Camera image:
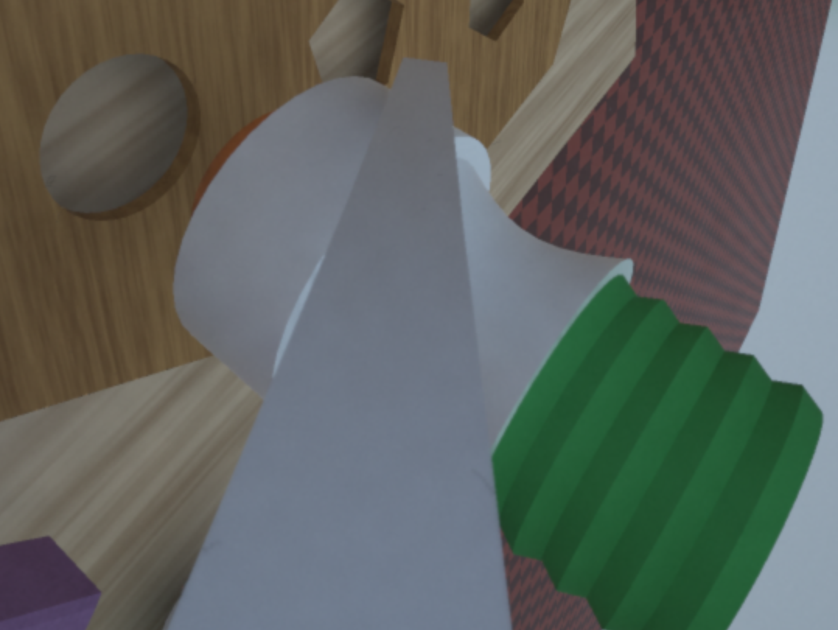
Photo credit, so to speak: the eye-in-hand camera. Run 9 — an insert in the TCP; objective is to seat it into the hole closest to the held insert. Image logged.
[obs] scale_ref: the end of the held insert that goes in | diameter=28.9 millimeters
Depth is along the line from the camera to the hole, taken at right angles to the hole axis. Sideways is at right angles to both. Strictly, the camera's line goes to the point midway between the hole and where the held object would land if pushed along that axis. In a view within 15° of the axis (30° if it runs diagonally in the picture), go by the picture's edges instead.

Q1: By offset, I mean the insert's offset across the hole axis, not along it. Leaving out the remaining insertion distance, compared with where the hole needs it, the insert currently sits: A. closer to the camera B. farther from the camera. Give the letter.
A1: B
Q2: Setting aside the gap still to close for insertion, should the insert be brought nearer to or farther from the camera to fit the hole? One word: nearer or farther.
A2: nearer
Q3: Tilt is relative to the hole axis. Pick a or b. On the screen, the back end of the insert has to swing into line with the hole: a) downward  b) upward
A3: b
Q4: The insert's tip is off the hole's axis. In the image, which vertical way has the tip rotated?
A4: Up
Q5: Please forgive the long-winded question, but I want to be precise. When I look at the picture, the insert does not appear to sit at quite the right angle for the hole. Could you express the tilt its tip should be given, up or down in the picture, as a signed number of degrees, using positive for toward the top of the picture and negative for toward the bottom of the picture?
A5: -8°
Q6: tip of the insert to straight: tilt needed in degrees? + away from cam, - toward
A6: +8°
